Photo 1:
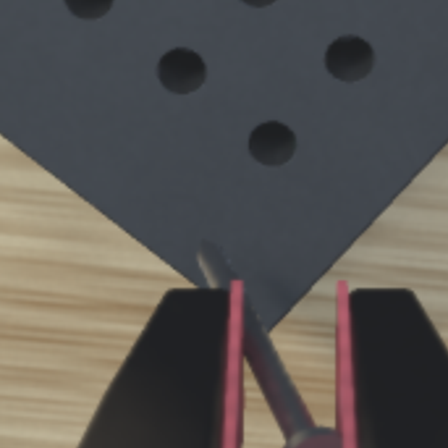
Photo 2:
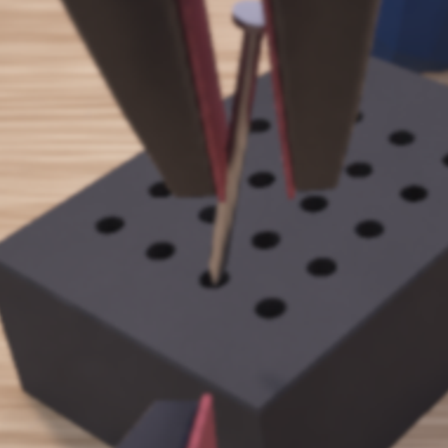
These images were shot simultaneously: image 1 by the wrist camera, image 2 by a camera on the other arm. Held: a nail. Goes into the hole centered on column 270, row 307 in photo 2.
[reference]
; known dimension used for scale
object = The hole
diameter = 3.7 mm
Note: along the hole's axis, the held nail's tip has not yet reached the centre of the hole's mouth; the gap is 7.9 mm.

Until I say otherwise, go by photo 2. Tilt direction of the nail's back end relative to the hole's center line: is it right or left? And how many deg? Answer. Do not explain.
14 degrees right
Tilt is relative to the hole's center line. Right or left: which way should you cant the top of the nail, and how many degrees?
Left, 14 degrees
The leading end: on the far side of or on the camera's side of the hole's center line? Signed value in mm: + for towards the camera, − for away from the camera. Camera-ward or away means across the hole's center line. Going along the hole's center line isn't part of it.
4
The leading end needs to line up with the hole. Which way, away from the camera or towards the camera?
Away
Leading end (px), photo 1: (203, 240)
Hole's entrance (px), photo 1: (272, 144)
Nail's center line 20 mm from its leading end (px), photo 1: (264, 361)
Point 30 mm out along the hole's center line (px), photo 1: (268, 308)
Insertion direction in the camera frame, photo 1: [0.00, -0.32, 0.95]
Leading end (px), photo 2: (215, 284)
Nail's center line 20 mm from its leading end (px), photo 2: (238, 134)
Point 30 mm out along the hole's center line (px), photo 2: (240, 84)
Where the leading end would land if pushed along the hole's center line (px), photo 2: (224, 338)
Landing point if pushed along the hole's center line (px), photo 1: (207, 201)
